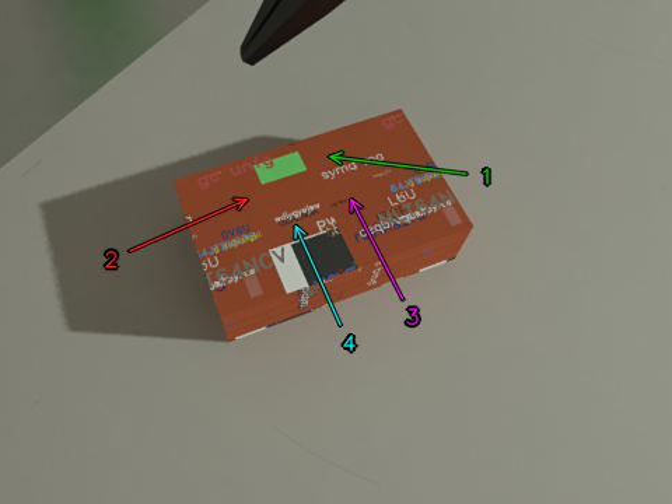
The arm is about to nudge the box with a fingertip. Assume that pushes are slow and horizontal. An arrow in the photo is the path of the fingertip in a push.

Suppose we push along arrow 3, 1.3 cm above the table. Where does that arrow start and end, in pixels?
From (402, 299) to (351, 199)

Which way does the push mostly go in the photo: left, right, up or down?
up

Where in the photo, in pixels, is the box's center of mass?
(318, 221)

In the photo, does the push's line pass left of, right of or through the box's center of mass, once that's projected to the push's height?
Right of it

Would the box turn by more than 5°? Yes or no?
Yes
